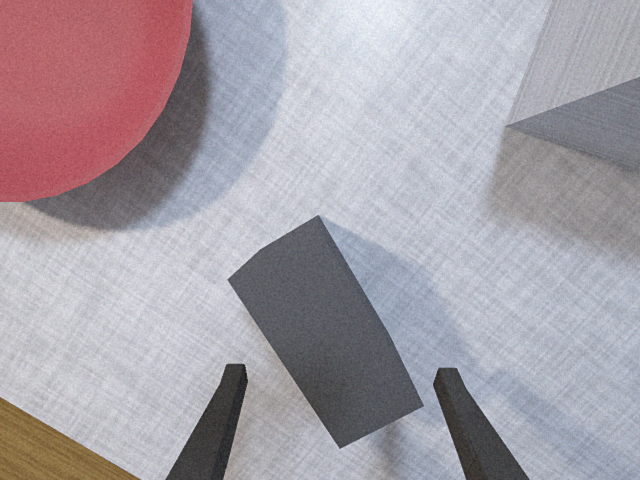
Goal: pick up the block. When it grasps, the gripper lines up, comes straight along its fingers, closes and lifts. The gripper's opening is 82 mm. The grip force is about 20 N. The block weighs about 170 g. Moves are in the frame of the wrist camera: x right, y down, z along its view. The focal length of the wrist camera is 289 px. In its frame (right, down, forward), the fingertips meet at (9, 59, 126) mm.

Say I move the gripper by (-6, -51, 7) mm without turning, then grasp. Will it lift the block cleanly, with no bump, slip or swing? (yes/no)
yes
